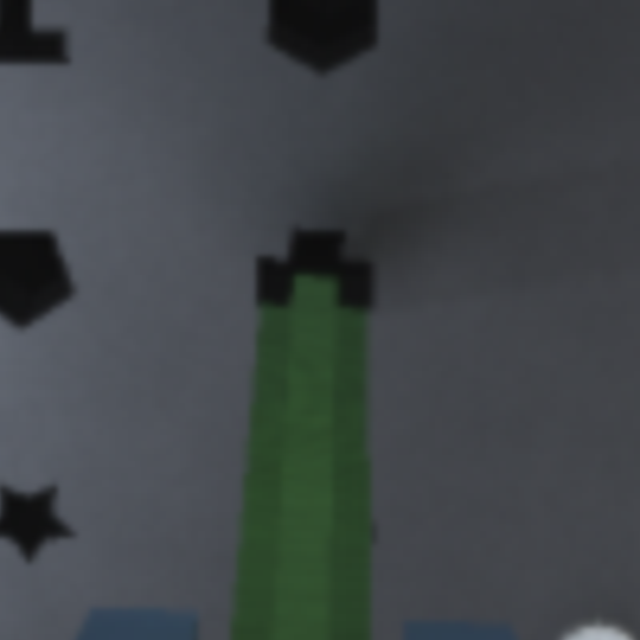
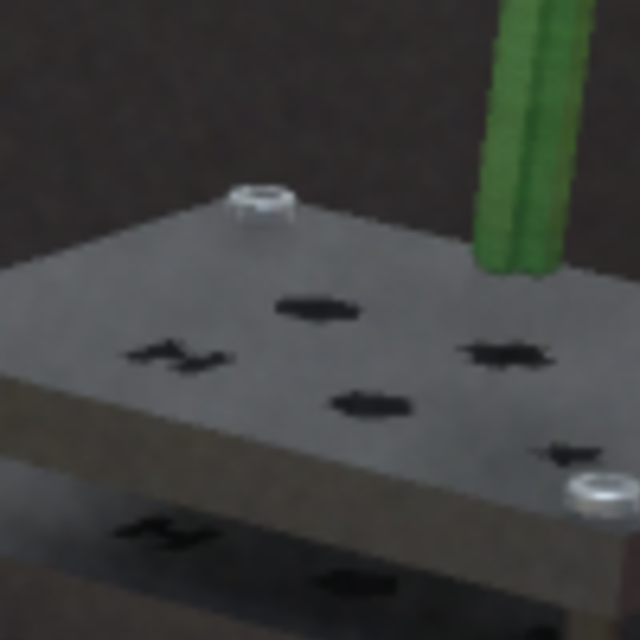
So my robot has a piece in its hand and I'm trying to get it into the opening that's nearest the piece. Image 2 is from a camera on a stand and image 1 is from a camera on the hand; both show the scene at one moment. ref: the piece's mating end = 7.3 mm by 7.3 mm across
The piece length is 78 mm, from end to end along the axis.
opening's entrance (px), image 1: (315, 284)
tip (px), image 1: (313, 323)
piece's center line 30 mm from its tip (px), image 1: (304, 542)
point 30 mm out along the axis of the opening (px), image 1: (303, 467)
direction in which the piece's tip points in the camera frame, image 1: [0.06, -0.55, 0.83]
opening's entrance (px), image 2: (507, 355)
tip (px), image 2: (514, 267)
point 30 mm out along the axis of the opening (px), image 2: (538, 15)
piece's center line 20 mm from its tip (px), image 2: (543, 41)
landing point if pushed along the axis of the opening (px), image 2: (506, 355)
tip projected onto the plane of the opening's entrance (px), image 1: (315, 281)
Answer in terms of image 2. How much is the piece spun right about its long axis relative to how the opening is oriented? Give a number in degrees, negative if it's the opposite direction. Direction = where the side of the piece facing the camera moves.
-1
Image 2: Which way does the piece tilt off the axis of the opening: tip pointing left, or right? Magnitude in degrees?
left, 2°
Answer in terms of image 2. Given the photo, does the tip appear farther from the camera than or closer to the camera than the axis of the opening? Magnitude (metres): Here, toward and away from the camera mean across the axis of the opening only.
0.000 m
